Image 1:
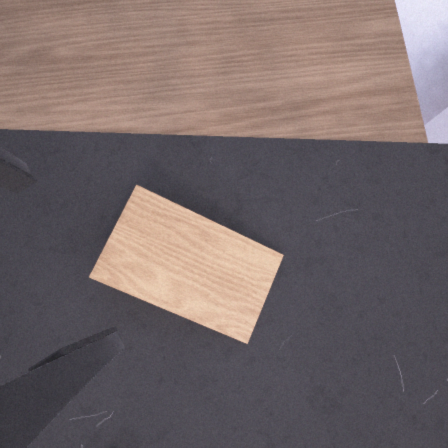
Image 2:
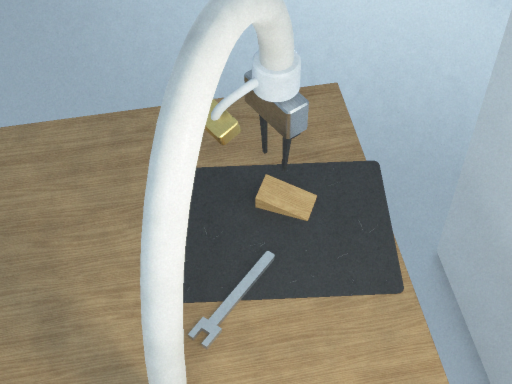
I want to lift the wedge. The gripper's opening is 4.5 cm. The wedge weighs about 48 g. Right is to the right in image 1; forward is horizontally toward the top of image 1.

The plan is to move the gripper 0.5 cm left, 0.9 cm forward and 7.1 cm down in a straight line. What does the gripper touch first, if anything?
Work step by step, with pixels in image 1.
Path of the gripper's tip: (64, 257) to (131, 249)
Height above the table: 11.3 cm to 4.2 cm
Nothing is in the way.
Answer: Nothing
